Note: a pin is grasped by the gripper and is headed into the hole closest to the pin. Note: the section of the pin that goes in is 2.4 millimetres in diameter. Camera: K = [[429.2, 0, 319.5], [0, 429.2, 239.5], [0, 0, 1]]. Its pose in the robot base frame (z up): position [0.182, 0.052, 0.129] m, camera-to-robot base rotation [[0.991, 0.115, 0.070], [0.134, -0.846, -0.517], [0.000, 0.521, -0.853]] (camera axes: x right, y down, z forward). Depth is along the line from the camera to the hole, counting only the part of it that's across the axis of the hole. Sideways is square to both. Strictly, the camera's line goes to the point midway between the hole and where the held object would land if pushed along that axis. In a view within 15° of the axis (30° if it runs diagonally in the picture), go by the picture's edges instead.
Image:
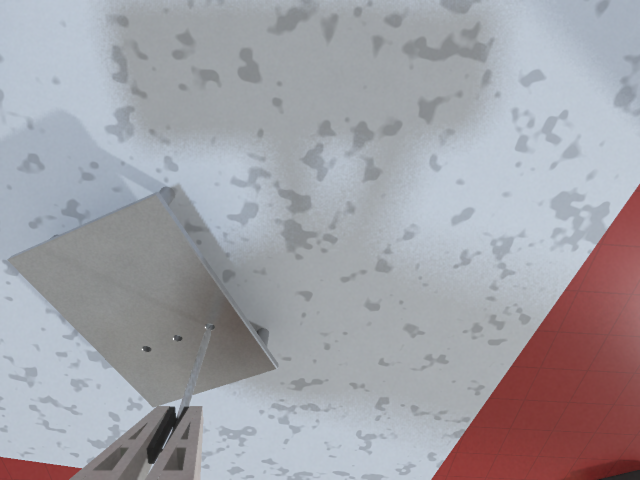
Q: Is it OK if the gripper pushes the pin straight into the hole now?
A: Yes. It's lined up and straight, so guide it straight in.
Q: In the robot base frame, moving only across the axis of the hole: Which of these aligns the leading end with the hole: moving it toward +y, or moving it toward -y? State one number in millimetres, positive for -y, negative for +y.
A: 0
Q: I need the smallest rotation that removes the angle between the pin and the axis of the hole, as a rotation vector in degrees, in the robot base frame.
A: [1, 0, 0]
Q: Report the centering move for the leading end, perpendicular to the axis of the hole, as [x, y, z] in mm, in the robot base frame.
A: [0.0, -0.3, 0.0]
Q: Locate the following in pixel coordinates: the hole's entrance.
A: (209, 327)
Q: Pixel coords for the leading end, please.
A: (209, 326)
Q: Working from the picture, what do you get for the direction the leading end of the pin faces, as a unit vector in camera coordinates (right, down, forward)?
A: [0.00, -0.51, 0.86]
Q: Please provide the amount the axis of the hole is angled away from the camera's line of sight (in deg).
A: 45 deg
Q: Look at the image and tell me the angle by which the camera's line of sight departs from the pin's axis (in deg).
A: 44 deg
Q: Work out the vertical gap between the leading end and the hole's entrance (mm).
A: 0 mm
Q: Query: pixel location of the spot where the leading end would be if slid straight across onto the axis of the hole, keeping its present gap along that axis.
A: (209, 327)
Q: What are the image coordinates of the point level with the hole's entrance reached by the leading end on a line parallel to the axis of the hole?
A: (210, 326)
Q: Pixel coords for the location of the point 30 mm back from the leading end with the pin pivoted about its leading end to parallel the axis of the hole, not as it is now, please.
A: (187, 398)
